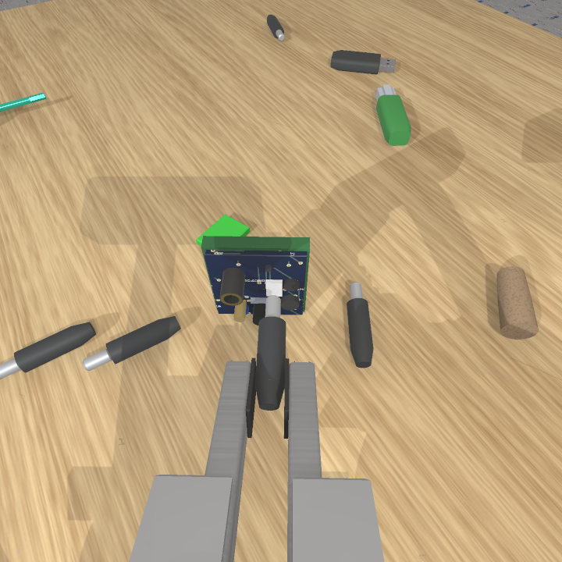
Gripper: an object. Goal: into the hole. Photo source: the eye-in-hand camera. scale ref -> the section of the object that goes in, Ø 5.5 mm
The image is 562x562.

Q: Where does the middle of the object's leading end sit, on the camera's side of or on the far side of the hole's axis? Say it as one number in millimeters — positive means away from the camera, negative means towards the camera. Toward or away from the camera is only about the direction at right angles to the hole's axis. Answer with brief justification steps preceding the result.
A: Tip at (273, 298), hole at (231, 299)
Gap along the axis ≈ 1.4 mm
Pushed straight in, it lands at (273, 295)
Its miss has a component of 7.6 px towards the camera
Scale that way ≈ 1.46 px/mm
Offset = 7.6 / 1.46 = 5.2 mm
=> -5.2
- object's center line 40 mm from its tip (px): (269, 403)
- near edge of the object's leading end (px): (273, 295)
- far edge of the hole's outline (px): (231, 303)
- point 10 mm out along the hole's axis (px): (228, 322)
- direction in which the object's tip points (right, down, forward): [0.02, -0.80, 0.59]
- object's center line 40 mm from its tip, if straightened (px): (269, 403)
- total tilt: 1 degree
